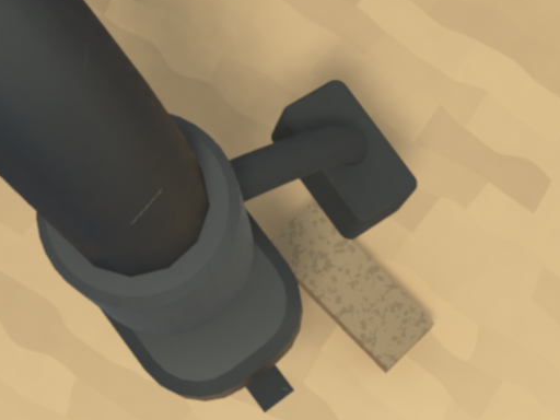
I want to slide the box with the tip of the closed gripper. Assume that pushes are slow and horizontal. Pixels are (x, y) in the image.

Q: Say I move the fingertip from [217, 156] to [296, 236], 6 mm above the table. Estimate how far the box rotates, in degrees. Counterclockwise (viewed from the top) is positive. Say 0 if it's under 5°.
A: 0
